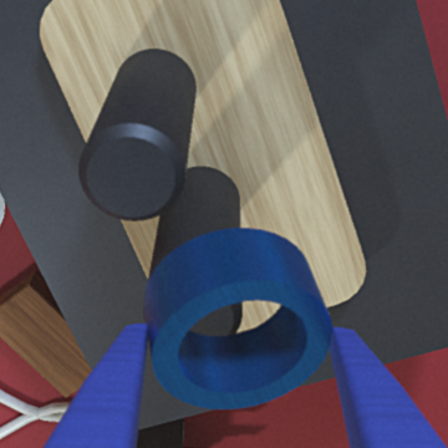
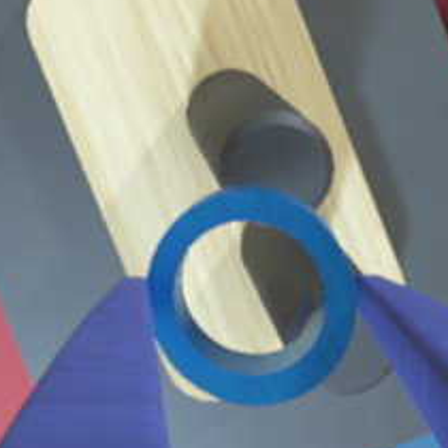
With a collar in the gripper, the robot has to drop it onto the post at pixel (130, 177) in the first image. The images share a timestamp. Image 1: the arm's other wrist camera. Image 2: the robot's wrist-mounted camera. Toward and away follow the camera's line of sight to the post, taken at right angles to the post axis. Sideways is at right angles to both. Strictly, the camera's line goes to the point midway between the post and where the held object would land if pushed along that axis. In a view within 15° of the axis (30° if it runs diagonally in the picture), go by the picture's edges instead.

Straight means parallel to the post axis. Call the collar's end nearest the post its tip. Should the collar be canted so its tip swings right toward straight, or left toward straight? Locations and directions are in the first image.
Right

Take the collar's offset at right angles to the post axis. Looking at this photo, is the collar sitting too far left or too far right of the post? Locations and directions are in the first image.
It's sitting too far right.

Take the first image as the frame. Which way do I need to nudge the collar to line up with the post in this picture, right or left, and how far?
Left, 21.8 mm

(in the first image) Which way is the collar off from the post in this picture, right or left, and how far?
Right, 21.8 mm

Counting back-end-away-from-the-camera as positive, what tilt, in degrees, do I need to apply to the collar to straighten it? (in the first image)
-10 degrees

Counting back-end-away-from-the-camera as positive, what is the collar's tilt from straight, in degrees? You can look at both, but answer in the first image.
10 degrees

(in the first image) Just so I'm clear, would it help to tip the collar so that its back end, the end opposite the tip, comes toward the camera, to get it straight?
Yes

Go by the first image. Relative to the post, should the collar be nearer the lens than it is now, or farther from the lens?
Nearer
